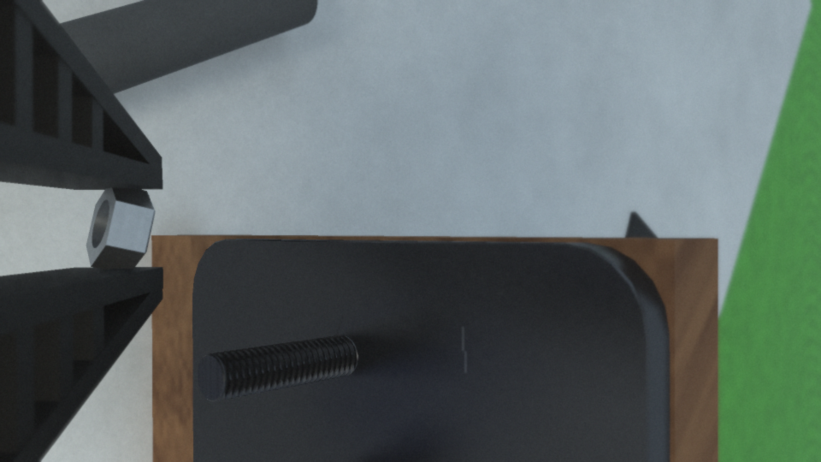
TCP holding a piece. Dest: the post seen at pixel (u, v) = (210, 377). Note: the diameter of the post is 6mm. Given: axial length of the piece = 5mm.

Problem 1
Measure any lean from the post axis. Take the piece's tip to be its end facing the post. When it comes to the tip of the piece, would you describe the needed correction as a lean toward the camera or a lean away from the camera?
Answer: Away

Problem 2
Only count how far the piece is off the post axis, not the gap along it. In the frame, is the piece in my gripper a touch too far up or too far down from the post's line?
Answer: up

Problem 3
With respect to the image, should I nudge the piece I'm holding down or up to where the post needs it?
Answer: down

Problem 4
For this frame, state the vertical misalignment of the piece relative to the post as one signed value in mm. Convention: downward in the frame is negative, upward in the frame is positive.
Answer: +18.9 mm

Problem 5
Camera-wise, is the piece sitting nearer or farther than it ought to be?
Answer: farther

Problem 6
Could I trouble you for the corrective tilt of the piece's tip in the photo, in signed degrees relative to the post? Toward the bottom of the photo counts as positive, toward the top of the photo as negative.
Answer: -14.2°

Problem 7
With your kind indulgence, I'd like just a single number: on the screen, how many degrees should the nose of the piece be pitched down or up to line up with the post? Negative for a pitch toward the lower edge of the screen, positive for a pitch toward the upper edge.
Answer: +14.2°

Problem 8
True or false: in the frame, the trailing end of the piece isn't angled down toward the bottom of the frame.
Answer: True
